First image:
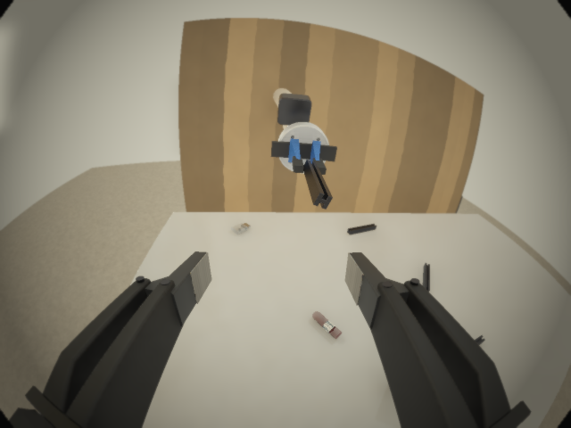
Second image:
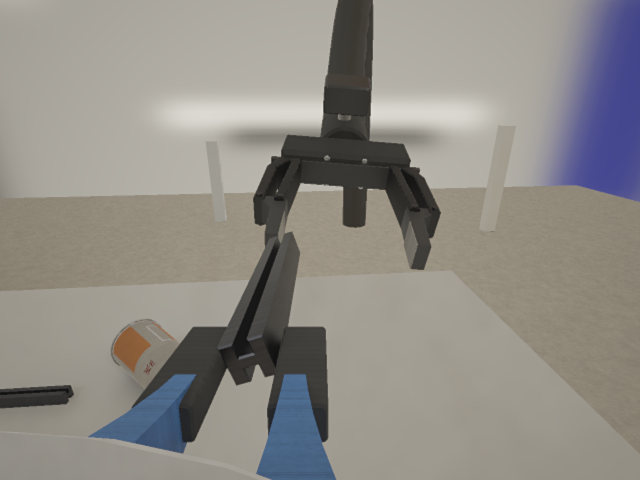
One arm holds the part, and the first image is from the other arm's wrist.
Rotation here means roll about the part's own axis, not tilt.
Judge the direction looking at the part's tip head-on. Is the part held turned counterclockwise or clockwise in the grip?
clockwise
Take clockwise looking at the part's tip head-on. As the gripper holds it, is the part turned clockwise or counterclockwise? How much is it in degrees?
18.6° clockwise
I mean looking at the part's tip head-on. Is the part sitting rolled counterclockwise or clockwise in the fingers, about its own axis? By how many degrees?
18.6° clockwise
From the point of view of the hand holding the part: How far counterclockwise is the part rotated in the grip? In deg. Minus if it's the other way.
18.6
